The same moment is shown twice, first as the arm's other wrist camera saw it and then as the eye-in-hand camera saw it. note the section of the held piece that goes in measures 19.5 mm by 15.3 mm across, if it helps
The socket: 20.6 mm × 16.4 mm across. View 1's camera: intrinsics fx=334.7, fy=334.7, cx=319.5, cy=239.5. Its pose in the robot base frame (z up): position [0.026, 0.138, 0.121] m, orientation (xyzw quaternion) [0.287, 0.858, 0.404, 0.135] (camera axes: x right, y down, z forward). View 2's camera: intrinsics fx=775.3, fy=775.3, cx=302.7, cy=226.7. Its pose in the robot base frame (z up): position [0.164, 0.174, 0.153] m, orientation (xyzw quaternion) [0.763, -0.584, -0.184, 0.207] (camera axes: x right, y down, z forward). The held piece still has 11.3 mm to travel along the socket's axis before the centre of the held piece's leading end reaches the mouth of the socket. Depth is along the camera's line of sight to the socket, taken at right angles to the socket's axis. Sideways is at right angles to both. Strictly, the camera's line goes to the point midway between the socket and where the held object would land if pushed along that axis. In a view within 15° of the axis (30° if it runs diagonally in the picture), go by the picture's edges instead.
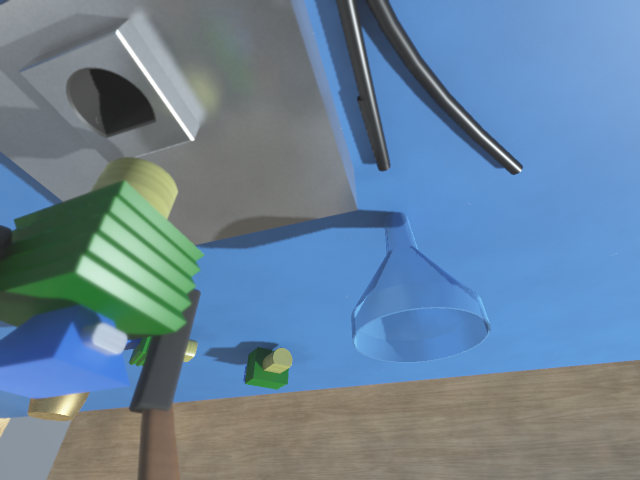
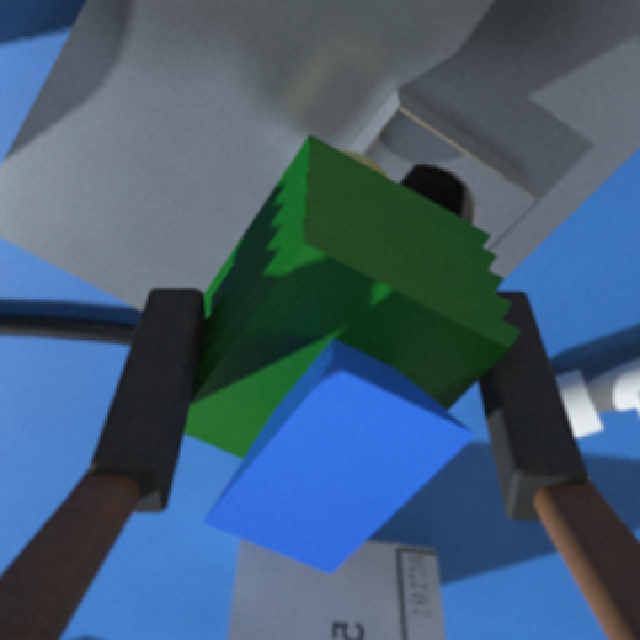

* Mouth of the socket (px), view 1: (112,109)
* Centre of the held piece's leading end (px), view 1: (143,183)
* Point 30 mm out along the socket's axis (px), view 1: (56,183)
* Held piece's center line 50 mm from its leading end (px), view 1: (54,358)
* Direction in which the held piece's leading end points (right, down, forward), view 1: [0.00, -0.77, 0.64]
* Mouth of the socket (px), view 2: (415,218)
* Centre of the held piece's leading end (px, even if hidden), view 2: (334,201)
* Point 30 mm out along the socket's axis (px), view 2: (432,328)
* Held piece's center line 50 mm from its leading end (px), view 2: (331,447)
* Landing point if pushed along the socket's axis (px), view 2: (334,168)
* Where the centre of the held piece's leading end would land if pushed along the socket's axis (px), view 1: (155,159)
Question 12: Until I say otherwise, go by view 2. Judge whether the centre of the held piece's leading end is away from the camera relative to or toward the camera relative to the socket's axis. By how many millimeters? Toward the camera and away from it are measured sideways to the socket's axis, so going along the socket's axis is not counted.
Toward, 11.2 mm
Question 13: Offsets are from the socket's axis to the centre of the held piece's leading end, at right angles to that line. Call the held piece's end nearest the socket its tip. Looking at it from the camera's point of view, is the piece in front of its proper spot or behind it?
front
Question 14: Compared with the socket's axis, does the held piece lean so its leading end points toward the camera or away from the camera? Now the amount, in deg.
0°
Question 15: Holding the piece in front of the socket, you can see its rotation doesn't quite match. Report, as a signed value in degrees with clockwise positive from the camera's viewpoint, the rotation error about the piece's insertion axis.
-3 degrees
